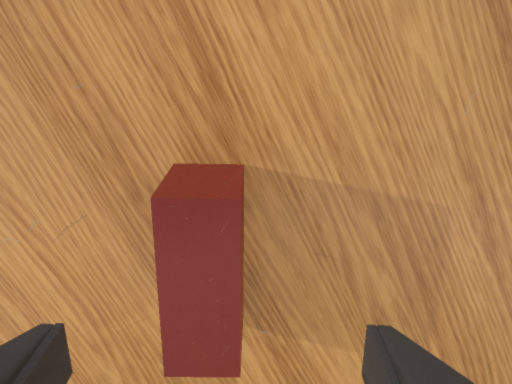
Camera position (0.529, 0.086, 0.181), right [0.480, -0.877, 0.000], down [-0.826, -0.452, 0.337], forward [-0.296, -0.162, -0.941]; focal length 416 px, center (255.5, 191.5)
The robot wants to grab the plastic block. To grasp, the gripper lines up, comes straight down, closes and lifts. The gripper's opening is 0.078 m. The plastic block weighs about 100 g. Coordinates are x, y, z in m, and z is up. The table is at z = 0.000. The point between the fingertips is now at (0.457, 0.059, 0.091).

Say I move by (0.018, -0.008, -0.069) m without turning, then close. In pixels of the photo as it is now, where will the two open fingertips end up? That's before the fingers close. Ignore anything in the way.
(172, 207) and (363, 208)

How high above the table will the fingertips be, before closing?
0.022 m

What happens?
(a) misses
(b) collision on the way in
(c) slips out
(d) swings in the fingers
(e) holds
b

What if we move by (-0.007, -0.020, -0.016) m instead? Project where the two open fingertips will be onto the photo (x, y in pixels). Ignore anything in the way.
(143, 353) and (393, 355)
